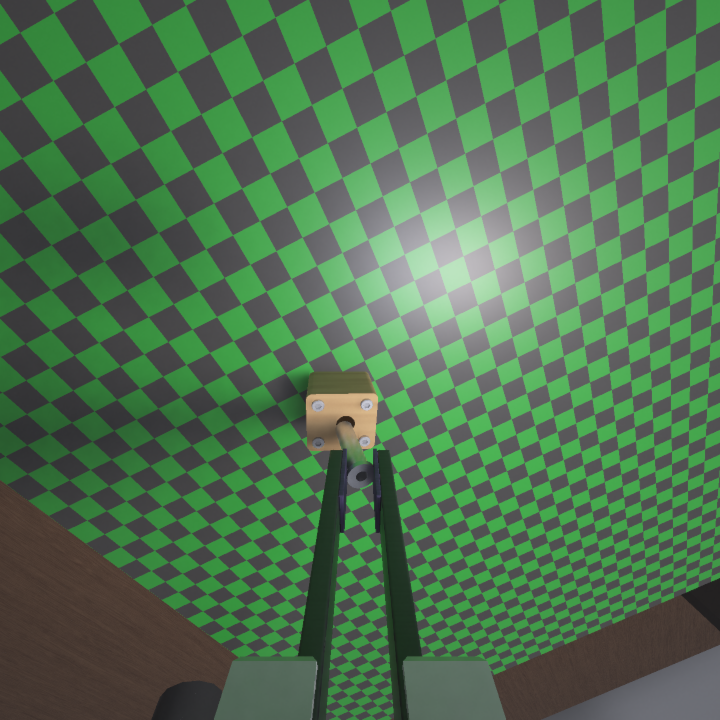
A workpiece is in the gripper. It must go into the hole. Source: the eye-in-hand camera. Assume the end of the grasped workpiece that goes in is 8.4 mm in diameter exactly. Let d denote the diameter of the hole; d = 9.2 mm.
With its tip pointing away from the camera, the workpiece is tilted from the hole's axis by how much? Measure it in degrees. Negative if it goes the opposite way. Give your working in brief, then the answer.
Tip at (343, 428)
30 mm back along its center line: (360, 472)
If it were straight, that would be at (349, 473)
The difference has a component of 0.8 px further from the camera
At about 2.05 px/mm, that's 0.8 / 2.05 = 0.4 mm
Its rear end leans asin(0.4 / 30) = 1° that way, so its tip points nearer to the camera
Answer: -1
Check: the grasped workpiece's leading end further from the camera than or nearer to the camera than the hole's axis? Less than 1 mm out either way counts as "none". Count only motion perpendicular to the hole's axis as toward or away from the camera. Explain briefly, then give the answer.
Tip at (343, 428), hole at (345, 424)
Gap along the axis ≈ 0.7 mm
Pushed straight in, it lands at (343, 427)
Its miss has a component of 3.4 px further from the camera
Scale that way ≈ 1.74 px/mm
Offset = 3.4 / 1.74 = 2.0 mm
Answer: Further
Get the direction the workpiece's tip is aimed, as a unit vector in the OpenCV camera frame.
[-0.27, -0.33, 0.91]
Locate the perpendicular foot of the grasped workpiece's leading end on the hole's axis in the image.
(345, 424)
